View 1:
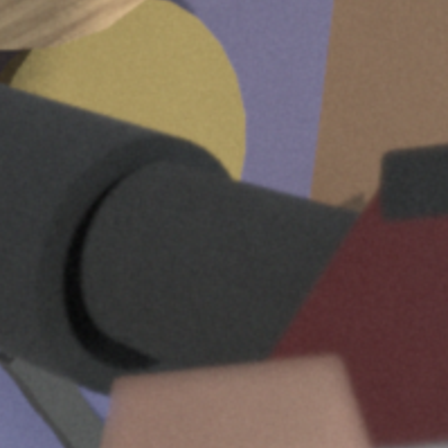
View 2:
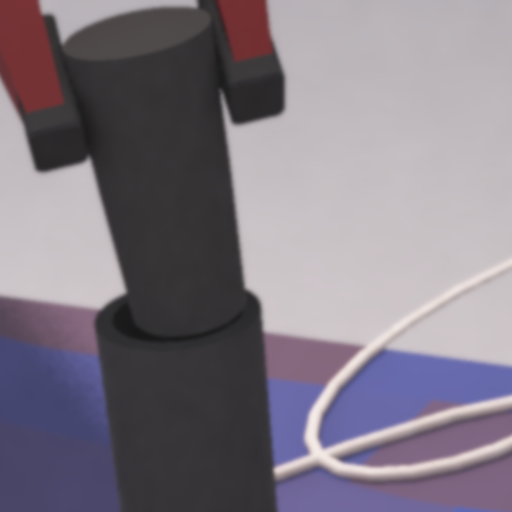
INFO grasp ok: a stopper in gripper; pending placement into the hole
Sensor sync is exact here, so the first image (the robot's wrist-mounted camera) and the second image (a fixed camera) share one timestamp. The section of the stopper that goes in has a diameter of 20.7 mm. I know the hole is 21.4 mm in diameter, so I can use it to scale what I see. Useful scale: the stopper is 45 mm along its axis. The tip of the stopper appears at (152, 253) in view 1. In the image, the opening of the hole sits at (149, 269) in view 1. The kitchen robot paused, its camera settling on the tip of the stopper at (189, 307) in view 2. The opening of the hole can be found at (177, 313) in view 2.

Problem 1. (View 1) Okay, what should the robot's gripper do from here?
Tilt the stopper's rear end 6° toward the camera, pivoting on its leading end. Shift the stopper 1.6 mm down in the image and 1.3 mm away from the camera. Then slide it straight in.
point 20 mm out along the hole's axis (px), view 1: (292, 322)
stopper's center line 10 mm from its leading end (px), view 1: (228, 281)
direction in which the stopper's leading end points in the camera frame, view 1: [-0.85, -0.31, 0.42]
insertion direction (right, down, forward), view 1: [-0.81, -0.30, 0.51]
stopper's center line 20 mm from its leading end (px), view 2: (167, 193)
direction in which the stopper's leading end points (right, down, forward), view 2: [0.20, 0.83, 0.53]
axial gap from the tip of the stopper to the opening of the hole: 1.0 mm
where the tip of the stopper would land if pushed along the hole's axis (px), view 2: (190, 312)
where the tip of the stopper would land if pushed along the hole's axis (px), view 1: (145, 250)
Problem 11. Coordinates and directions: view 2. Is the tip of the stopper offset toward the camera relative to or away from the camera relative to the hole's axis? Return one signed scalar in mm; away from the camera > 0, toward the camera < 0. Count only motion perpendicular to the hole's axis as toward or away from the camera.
-0.3
